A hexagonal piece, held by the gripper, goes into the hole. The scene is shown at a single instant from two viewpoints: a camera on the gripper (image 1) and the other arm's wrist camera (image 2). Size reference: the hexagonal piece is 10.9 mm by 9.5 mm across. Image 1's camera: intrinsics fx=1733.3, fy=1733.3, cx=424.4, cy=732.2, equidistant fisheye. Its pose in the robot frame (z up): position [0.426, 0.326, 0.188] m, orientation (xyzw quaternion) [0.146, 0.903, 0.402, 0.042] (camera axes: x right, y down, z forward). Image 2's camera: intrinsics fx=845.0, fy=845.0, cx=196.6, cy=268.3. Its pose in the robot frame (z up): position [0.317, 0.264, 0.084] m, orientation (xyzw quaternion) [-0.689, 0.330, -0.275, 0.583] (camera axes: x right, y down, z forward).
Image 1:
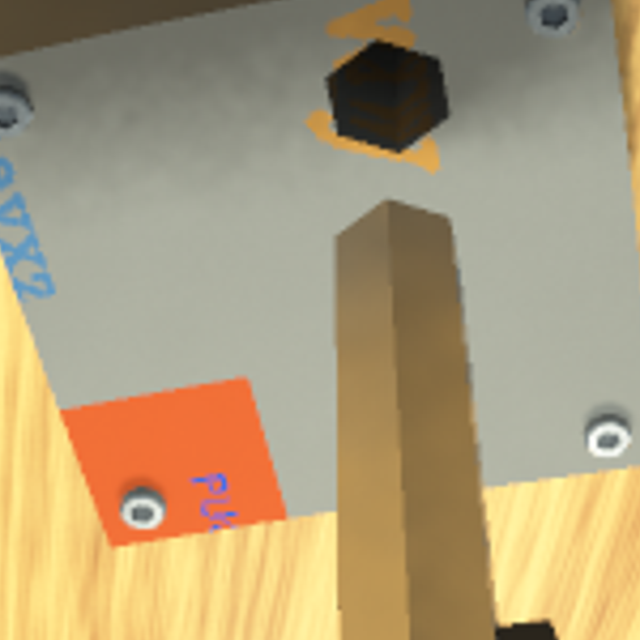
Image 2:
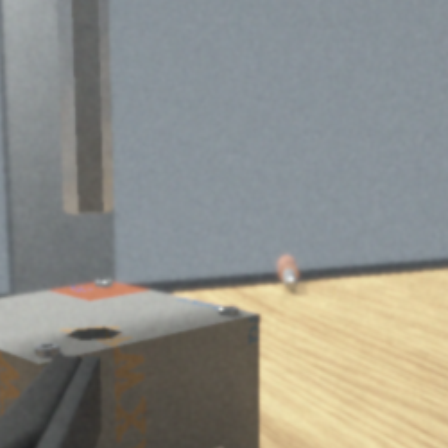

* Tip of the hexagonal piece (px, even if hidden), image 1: (398, 250)
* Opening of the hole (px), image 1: (388, 97)
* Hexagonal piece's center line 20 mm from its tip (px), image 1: (406, 392)
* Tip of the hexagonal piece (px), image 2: (88, 212)
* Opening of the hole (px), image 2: (94, 333)
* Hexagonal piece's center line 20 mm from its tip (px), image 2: (86, 119)
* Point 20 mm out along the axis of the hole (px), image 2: (91, 245)
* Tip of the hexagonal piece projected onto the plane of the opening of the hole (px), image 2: (92, 333)
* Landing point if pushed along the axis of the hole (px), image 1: (389, 103)
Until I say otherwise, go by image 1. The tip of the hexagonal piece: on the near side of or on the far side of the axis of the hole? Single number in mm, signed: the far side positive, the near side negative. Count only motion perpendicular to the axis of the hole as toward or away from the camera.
0.6
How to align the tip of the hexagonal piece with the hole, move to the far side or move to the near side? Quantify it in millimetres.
0.6 mm to the near side
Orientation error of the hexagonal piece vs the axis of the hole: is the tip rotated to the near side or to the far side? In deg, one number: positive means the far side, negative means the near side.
0
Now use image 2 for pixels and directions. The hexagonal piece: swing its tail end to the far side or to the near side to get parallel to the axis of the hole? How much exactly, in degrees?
0 deg
